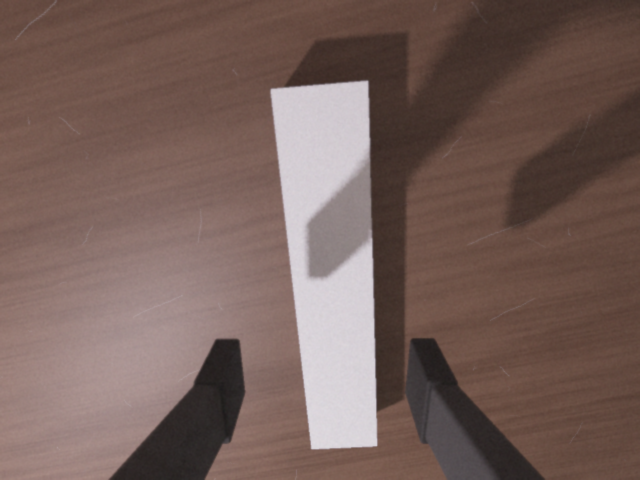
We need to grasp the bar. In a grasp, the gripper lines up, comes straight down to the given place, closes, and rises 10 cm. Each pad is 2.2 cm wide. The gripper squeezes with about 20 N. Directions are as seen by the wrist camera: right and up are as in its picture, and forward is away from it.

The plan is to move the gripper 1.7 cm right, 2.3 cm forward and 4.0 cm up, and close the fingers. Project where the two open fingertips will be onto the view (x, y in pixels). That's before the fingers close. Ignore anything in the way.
[293, 255] and [431, 254]

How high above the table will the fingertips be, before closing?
2.3 cm

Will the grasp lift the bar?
No

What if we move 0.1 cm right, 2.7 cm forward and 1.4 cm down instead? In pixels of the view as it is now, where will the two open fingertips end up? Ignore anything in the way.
[260, 373] and [394, 373]

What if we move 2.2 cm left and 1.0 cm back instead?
[172, 378] and [350, 377]

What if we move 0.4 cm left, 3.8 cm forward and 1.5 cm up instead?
[252, 305] and [377, 305]

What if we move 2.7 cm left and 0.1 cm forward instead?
[170, 365] and [331, 365]

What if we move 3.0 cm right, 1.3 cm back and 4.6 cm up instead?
[326, 241] and [512, 240]

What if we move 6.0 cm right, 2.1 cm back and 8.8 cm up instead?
[425, 101] and [627, 98]

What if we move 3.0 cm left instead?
[161, 366] and [324, 366]

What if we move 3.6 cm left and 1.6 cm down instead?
[145, 411] and [308, 411]
